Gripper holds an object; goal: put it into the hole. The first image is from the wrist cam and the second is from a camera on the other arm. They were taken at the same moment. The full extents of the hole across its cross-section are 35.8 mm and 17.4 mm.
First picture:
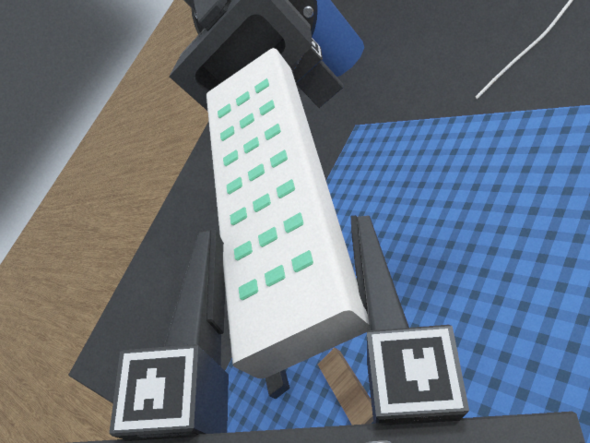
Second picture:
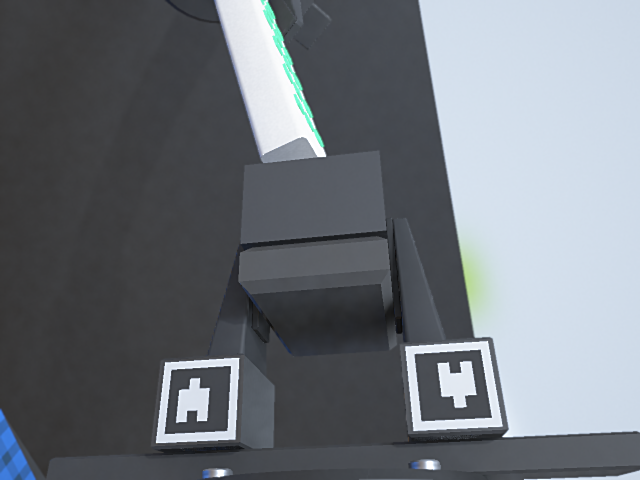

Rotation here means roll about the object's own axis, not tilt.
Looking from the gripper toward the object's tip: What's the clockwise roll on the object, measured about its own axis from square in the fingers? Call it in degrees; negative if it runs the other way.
-24

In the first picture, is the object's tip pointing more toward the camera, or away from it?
away

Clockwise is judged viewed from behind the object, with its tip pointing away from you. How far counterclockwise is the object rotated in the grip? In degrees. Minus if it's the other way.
24

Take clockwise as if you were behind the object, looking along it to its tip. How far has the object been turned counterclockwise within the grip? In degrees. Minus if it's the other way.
24
